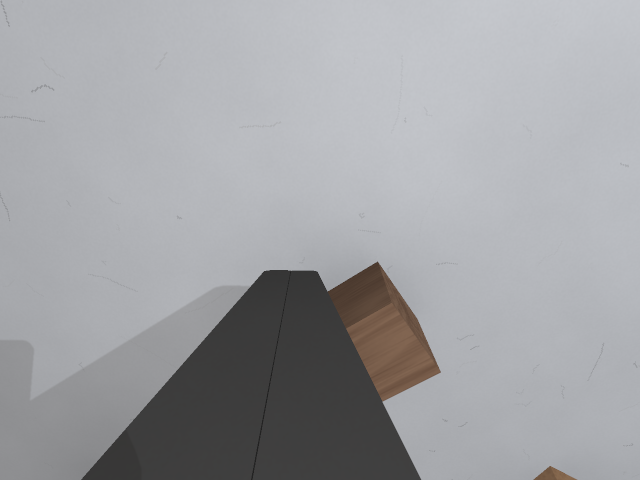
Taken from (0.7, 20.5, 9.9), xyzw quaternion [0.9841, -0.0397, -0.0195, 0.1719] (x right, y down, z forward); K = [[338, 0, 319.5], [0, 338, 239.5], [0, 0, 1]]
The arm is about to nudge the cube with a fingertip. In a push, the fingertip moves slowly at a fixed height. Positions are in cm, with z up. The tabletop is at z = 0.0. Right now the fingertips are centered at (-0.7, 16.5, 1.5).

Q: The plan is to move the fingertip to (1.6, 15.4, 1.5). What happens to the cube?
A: It slides, and turns clockwise by about 35° (seen from above).
